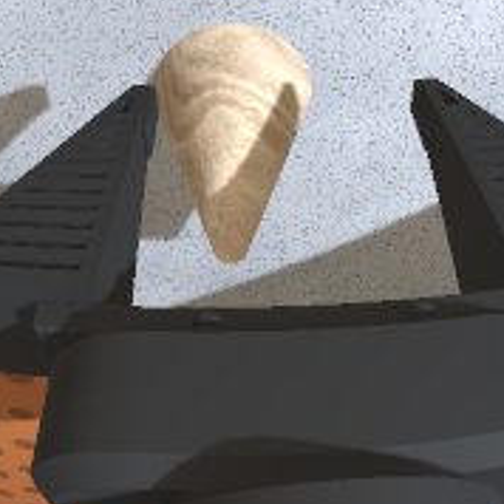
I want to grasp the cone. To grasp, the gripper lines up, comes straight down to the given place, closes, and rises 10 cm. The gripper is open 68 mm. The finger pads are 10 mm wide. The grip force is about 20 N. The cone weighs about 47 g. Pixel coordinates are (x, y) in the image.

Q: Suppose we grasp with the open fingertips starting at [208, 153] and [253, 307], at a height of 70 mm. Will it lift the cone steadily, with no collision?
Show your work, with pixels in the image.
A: Way in: clear.
The fingers overlap it by 7 mm from their tips.
Width at the pads: 12 mm
Once gripped, the pads press on it about 20° from head-on.
Weight: about 47 g
Center of mass: [231, 130], 0 mm horizontally from the middle of where it's gripped
The pads can hold that.
Answer: Yes.
